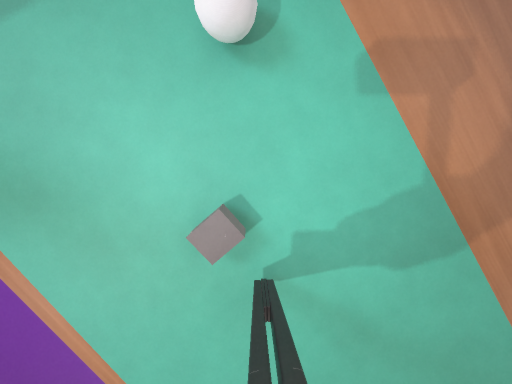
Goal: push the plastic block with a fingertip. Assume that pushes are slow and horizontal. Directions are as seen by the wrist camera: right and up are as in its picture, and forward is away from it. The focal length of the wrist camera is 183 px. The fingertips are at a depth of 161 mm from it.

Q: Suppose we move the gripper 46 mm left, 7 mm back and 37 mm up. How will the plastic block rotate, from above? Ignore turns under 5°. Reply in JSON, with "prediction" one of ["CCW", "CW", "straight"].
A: {"prediction": "CW"}

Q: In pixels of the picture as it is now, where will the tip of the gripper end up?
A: [209, 244]

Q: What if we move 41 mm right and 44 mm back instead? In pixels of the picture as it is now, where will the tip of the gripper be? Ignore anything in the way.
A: [331, 319]

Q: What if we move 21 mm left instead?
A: [240, 285]
